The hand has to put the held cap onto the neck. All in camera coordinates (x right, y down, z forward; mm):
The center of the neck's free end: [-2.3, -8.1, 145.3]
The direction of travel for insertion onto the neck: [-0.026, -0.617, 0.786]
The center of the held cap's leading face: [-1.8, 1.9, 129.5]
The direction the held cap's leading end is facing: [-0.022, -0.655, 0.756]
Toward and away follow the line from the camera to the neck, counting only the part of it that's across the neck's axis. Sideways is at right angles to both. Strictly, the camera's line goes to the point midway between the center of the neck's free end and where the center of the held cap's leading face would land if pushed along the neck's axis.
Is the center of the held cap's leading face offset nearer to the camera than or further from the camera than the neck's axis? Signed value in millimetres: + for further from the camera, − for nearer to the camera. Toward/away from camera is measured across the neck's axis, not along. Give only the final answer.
-2.0

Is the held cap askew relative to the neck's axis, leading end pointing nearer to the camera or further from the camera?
nearer

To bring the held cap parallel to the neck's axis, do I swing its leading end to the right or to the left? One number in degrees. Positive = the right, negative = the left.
-0.2
